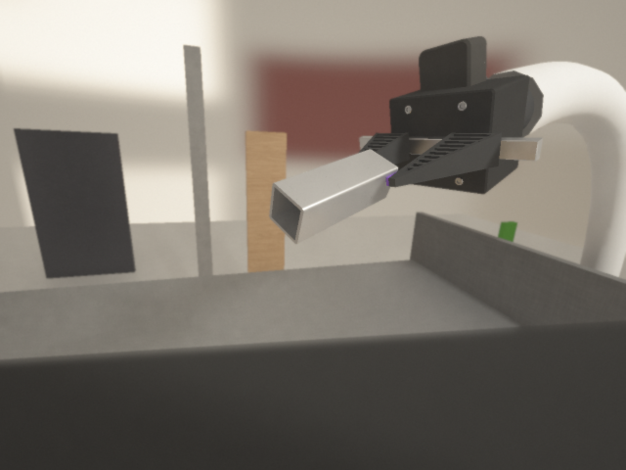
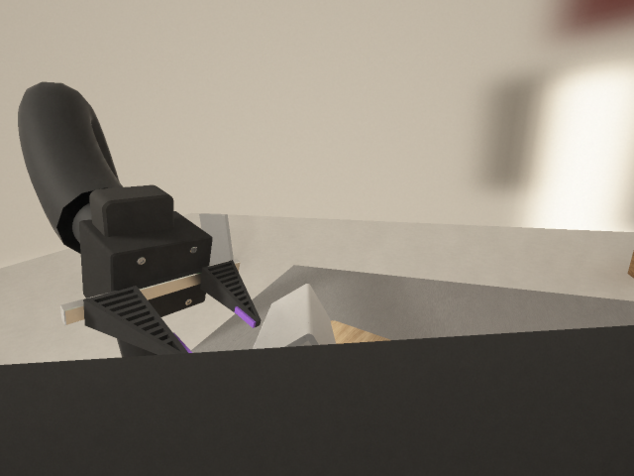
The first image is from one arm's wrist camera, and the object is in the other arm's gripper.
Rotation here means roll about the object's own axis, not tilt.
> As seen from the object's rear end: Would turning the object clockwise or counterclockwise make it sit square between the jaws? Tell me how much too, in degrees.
Clockwise, 27 degrees

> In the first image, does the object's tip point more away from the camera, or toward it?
Toward
